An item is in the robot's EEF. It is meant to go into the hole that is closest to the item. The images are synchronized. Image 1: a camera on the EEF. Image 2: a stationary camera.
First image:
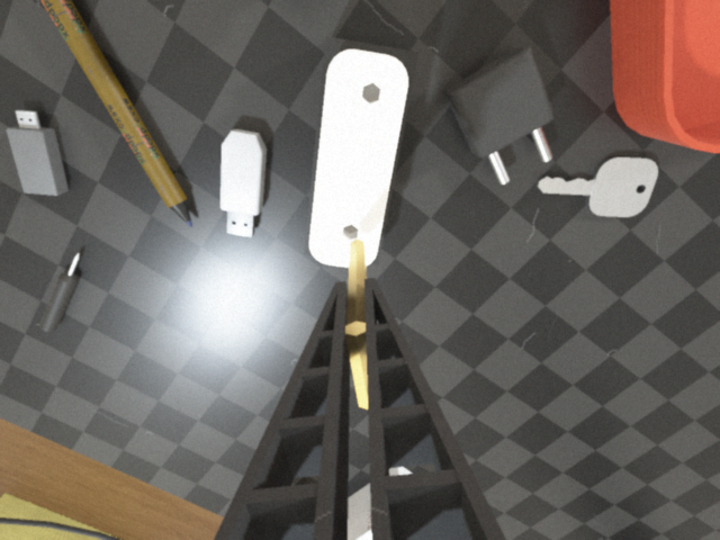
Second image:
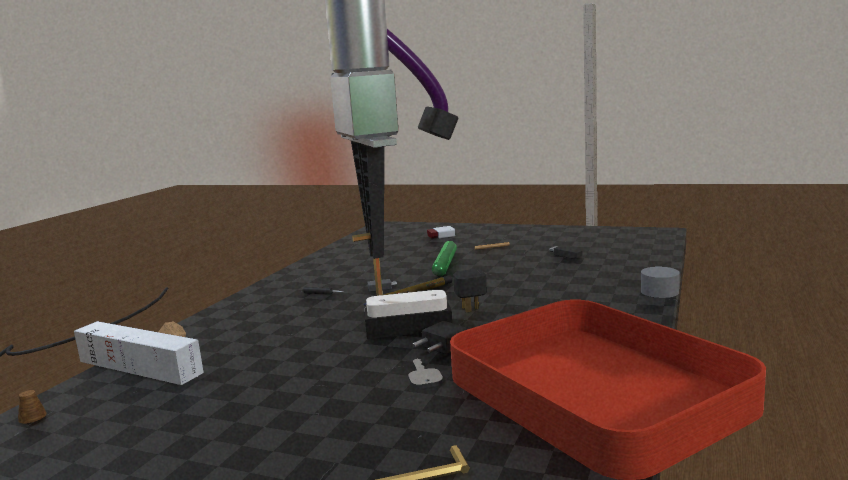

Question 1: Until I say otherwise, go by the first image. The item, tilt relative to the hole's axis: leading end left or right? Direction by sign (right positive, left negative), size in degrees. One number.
-1
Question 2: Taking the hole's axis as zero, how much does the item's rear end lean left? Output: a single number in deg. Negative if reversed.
-1
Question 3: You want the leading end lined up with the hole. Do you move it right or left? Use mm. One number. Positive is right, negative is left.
-3
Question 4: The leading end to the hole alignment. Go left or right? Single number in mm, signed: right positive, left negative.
-3
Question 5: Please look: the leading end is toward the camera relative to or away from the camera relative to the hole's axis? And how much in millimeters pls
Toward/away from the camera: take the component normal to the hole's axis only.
Away, 2 mm
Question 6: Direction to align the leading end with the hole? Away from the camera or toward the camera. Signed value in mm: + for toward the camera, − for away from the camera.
+2
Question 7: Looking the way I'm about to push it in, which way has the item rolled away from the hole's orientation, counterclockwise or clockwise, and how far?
Counterclockwise, 17°.
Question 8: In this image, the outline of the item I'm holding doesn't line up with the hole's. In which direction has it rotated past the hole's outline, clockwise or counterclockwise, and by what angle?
Counterclockwise, 17°.
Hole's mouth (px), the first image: [350, 232]
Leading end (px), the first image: [357, 245]
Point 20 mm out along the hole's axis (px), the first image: [348, 253]
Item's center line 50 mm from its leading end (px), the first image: [357, 316]
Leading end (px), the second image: [379, 294]
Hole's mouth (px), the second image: [382, 300]
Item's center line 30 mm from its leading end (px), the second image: [377, 265]
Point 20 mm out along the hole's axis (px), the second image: [380, 281]
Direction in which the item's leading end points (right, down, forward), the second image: [0.06, 0.96, 0.26]
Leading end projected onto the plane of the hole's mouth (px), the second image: [380, 301]
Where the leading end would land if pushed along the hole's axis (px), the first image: [357, 238]
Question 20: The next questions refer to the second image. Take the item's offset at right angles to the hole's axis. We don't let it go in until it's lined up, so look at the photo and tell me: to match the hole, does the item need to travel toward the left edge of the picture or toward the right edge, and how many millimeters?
Toward the right edge, 2 mm
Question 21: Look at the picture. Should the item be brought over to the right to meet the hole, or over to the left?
right
